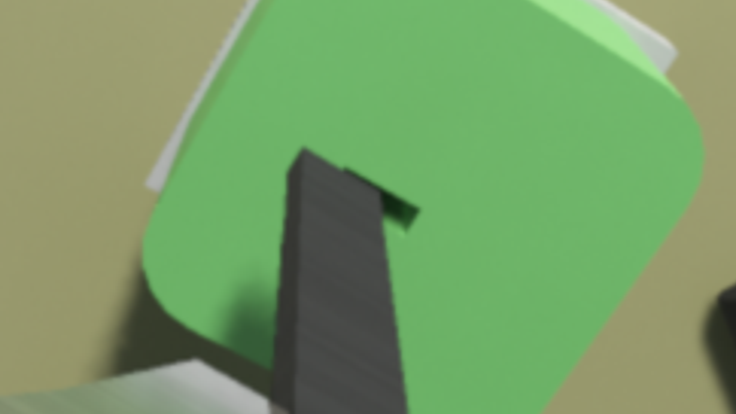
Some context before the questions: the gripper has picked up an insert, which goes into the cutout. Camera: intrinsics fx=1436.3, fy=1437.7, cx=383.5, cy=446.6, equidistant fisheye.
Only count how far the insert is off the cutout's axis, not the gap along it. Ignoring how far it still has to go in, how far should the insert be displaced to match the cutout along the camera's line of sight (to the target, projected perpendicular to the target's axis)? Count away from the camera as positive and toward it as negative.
+6.7 mm

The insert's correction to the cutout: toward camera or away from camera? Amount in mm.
Away from camera, 6.7 mm.

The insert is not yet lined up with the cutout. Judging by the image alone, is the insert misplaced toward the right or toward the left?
Toward the left

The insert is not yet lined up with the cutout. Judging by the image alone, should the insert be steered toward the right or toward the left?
Toward the right
